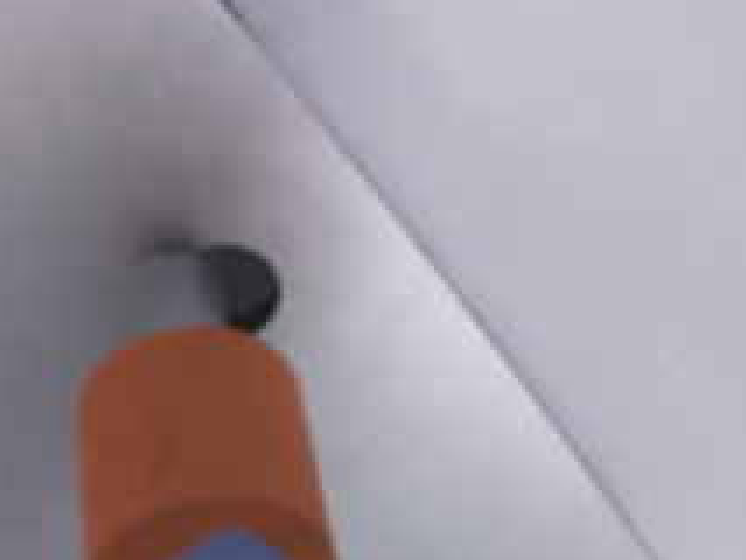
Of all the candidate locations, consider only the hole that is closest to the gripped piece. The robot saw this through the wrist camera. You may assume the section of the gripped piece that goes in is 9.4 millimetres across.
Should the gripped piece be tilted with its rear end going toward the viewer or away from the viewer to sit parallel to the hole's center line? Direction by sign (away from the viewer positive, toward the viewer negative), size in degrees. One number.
-16.3

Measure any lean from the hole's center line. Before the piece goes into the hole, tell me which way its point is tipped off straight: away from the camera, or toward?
Toward

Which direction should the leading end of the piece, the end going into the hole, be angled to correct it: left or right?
right

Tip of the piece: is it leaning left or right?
Left.

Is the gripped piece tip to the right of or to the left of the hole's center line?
left

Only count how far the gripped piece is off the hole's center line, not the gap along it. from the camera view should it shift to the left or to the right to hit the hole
to the right
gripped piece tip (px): (170, 290)
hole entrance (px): (228, 292)
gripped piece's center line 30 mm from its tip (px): (206, 535)
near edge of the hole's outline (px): (234, 245)
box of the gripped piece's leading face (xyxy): [123, 253, 217, 325]
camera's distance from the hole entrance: 15.1 cm
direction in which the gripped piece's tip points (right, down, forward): [-0.04, -0.71, 0.70]
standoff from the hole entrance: 1.8 mm
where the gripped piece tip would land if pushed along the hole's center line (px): (171, 282)
